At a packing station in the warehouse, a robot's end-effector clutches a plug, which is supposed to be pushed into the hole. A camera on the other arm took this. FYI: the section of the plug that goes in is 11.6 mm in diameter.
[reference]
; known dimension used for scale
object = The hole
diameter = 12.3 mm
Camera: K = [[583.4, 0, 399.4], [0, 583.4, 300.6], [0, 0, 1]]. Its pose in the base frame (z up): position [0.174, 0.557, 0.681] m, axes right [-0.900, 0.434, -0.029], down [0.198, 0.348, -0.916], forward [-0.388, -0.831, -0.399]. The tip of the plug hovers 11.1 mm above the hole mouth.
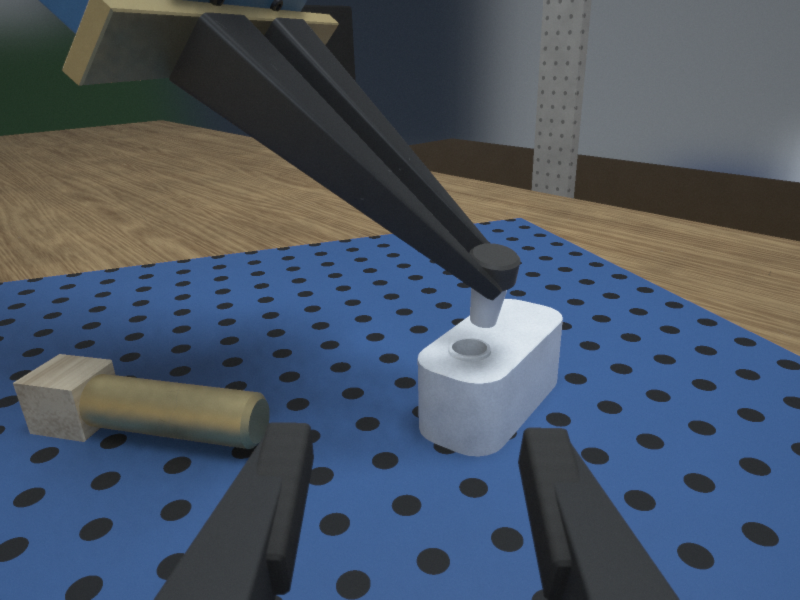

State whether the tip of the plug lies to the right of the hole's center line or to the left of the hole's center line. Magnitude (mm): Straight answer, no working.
Right, 4 mm
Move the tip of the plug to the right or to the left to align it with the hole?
Left
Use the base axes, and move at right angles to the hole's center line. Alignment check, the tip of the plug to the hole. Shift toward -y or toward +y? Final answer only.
-y
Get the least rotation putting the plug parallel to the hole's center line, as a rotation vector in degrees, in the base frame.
[12, 0, 0]
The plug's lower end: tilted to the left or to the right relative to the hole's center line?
Left
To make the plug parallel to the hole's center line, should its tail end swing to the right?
No
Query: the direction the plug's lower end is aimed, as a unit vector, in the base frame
[0.01, -0.21, -0.98]
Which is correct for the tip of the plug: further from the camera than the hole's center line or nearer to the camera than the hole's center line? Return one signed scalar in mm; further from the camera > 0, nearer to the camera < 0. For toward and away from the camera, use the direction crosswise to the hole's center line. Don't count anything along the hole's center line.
-1
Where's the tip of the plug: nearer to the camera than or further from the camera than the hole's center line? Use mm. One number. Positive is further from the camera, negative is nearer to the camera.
-1
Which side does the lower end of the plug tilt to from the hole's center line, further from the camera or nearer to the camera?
Further
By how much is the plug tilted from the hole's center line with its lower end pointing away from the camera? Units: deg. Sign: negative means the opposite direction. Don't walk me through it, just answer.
+10
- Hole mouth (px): [469, 347]
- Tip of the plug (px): [483, 320]
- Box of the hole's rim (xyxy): [452, 339, 487, 355]
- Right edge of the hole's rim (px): [487, 347]
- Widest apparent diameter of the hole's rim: 35 px
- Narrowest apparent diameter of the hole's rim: 16 px
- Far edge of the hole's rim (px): [469, 339]
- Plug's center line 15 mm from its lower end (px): [489, 283]
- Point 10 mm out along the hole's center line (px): [470, 321]
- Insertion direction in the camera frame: [0.03, 0.92, 0.40]
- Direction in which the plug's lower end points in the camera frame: [-0.07, 0.82, 0.56]
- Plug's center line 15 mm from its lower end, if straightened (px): [484, 279]
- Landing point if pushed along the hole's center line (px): [482, 348]
